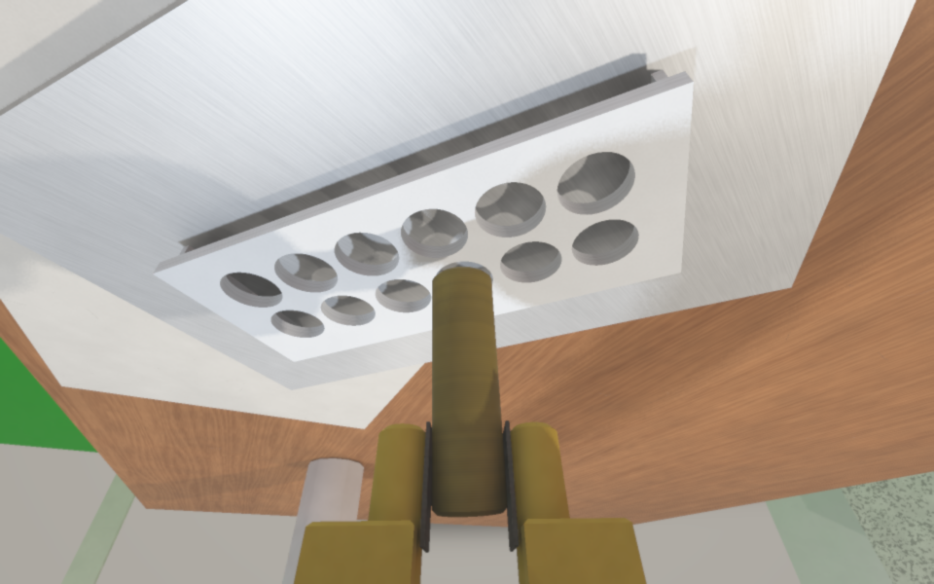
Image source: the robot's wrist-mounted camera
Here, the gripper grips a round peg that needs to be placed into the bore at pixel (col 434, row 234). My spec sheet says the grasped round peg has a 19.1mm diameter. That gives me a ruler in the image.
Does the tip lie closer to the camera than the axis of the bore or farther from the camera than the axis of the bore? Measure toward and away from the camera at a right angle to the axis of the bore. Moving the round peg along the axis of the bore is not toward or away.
farther

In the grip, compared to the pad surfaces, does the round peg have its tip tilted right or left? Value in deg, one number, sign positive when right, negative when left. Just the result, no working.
-2

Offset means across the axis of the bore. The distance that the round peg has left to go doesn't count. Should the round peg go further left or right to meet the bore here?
left

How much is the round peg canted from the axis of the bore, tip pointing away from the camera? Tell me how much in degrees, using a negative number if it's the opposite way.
-13

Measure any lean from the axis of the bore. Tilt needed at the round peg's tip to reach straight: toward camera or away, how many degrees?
Away, 13°
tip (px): (461, 279)
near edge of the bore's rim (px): (434, 208)
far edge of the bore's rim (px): (435, 257)
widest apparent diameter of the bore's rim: 67 px
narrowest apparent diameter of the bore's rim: 49 px
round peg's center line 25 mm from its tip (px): (464, 355)
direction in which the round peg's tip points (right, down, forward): [-0.04, -0.91, 0.42]
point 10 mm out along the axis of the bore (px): (433, 256)
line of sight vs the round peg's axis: 63 deg
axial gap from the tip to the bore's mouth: 1.71 cm
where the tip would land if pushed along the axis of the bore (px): (461, 240)
